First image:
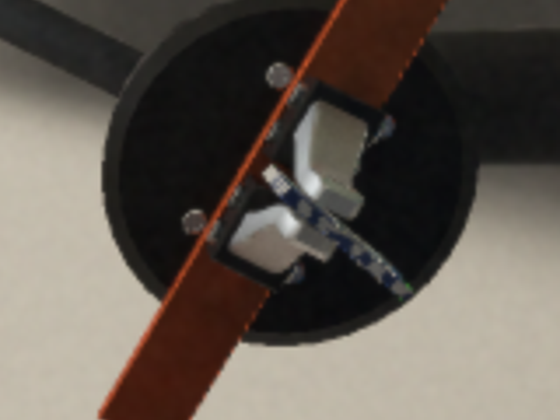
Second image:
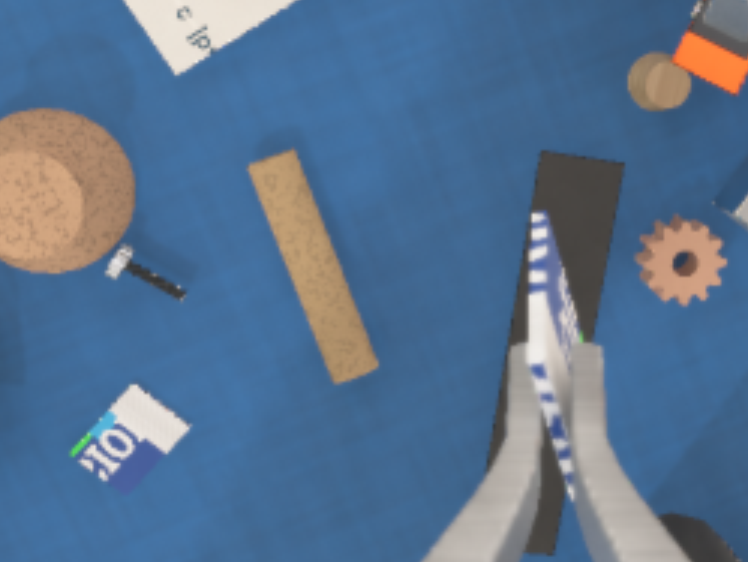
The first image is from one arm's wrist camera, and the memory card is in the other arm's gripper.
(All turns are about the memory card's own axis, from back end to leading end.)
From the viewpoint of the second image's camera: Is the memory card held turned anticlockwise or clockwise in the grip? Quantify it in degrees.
Anticlockwise, 13°
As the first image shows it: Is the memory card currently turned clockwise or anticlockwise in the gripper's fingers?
Clockwise
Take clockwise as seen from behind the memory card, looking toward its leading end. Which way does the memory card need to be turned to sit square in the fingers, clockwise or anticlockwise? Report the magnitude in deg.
Clockwise, 13°
